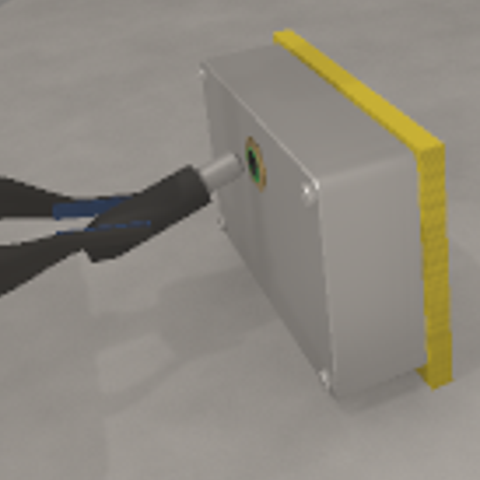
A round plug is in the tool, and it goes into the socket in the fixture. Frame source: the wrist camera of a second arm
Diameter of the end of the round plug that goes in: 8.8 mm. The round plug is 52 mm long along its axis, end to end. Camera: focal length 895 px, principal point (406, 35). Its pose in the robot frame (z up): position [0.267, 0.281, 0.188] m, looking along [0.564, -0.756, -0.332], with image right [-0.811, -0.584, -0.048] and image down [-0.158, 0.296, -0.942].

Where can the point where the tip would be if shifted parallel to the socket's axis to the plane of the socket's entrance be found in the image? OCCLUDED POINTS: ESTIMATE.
(247, 158)

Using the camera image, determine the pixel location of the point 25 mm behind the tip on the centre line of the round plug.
(167, 202)

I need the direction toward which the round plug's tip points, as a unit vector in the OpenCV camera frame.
[0.79, -0.44, 0.42]

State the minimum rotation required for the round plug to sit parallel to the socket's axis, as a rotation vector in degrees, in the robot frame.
[13, -6, -6]

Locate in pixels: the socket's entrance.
(253, 164)

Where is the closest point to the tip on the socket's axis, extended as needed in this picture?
(245, 166)

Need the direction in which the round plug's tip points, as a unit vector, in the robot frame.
[-0.34, -0.91, 0.24]

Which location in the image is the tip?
(239, 160)

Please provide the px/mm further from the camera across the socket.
0.8

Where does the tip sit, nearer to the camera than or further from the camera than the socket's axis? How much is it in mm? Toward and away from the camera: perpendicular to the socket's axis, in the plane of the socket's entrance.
Hard to tell from this view: somewhere between 1.0 mm further and 19.0 mm further. I'd look again from closer, or from another side.

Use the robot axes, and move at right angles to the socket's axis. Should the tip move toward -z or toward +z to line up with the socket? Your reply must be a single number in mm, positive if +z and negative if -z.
0.5
